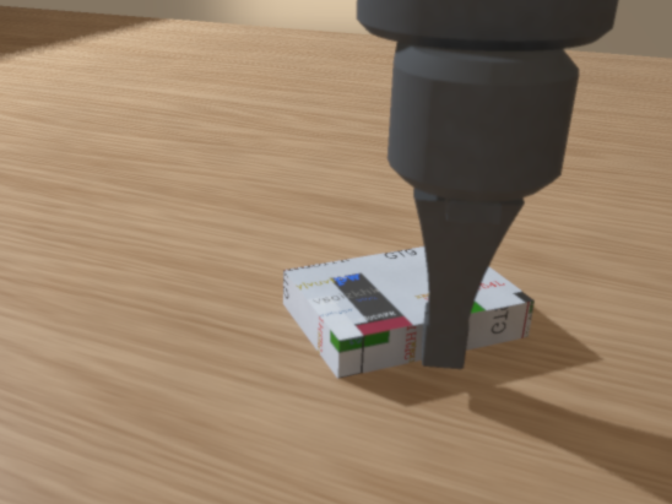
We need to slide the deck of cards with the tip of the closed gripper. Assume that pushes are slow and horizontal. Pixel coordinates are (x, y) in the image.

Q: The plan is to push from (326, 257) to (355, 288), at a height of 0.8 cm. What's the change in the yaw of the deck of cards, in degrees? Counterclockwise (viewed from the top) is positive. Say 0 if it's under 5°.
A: 15
